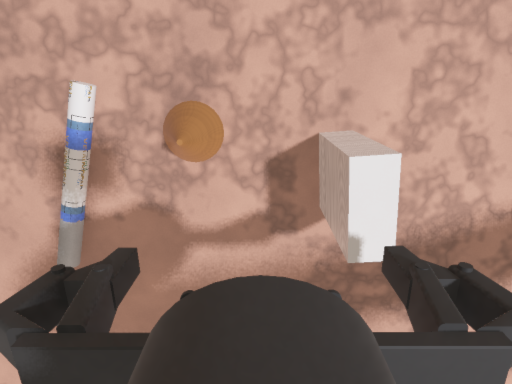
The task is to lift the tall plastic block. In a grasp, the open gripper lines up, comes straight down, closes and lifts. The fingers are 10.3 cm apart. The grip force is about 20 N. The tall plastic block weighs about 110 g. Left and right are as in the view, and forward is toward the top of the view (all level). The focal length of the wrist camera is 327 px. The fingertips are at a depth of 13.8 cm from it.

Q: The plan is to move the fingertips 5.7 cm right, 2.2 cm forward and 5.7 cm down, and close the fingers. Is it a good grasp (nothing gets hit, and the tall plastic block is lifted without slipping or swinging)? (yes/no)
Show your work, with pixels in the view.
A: Open fingertips: [270, 175] and [452, 174]
Their height above the table: 5.8 cm
Way in: clear.
The fingers overlap it by 2.7 cm from their tips.
Width at the pads: 2.5 cm
Once gripped, the pads press on it head-on.
Weight: about 110 g
Center of mass: [350, 186], 1.2 cm horizontally from the middle of where it's gripped
The pads can hold that.
Answer: yes

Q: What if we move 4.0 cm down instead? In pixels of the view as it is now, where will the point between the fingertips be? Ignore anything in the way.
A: [259, 222]

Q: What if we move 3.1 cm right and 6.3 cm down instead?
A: [311, 207]
